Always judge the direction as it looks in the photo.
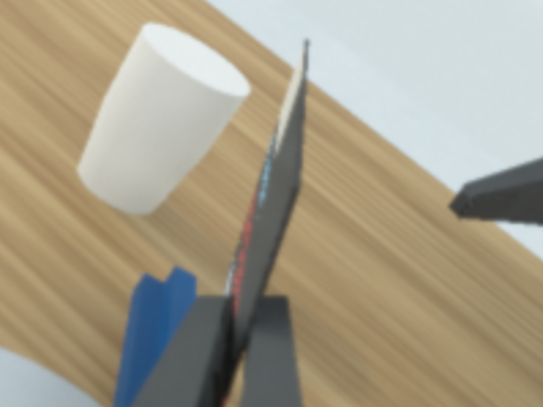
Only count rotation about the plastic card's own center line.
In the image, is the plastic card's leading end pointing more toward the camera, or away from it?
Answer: Away
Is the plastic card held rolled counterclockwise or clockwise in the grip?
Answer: Clockwise
